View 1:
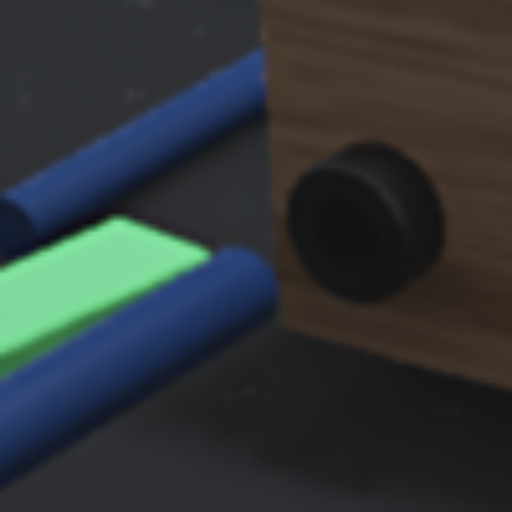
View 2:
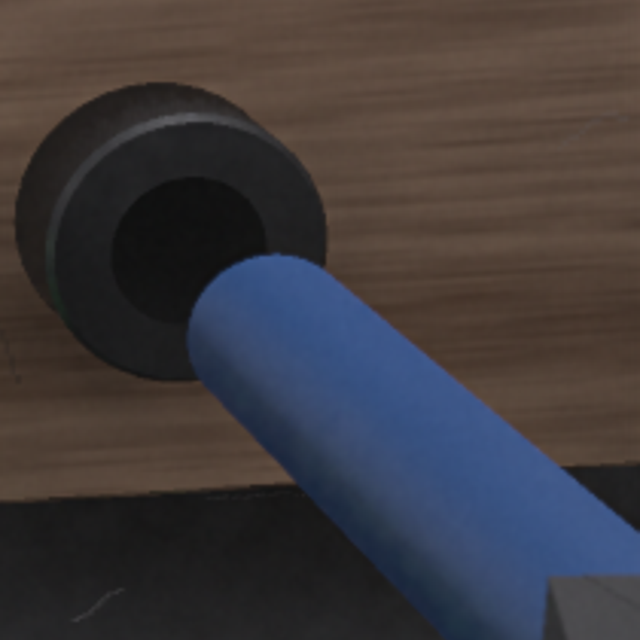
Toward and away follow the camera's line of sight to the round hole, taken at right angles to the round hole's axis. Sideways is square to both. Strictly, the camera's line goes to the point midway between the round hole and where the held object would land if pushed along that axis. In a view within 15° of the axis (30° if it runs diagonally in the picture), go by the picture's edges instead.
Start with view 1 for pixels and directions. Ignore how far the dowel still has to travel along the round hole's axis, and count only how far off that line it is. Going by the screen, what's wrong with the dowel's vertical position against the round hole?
It's high
